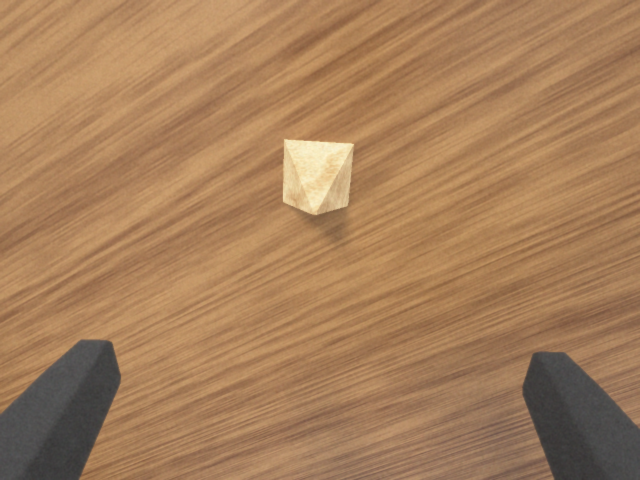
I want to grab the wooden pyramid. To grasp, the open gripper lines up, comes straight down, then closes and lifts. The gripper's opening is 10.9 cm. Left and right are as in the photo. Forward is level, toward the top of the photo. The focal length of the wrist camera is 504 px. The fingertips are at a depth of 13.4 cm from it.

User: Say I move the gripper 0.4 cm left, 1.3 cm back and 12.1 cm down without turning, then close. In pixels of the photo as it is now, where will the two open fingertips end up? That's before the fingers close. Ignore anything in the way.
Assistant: [204, 199] and [429, 204]

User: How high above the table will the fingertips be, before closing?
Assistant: 2.6 cm

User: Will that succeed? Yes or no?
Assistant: Yes
